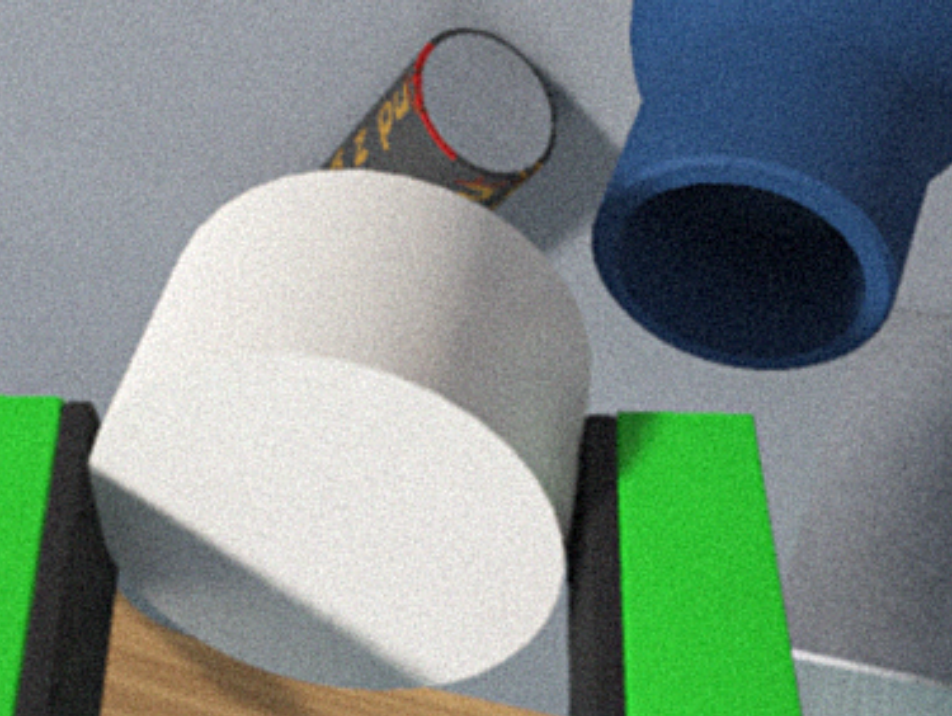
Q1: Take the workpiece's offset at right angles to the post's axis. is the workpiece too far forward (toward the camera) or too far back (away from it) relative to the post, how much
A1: too far forward, 1.2 mm
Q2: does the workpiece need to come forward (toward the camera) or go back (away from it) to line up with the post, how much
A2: back, 1.2 mm
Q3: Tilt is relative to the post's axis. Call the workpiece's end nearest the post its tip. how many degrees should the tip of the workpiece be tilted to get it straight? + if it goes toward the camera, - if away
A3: +16°
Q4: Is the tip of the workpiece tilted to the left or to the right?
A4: The tip is tilted to the left.
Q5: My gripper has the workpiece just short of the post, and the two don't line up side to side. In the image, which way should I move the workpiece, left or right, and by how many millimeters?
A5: Right, 20.0 mm
